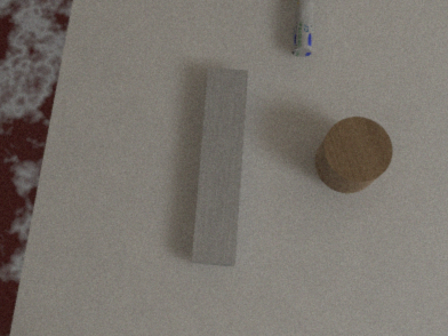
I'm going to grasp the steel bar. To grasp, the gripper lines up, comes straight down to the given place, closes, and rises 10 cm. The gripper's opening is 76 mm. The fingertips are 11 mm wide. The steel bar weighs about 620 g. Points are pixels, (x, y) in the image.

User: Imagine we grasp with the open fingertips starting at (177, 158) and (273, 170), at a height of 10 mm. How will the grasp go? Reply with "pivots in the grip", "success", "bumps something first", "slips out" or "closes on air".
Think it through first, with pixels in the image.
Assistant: Way in: clear.
The fingers overlap it by 6 mm from their tips.
Width at the pads: 32 mm
Once gripped, the pads press on it head-on.
Weight: about 620 g
Center of mass: (220, 164), 1 mm horizontally from the middle of where it's gripped
The pads can hold that.
Answer: success
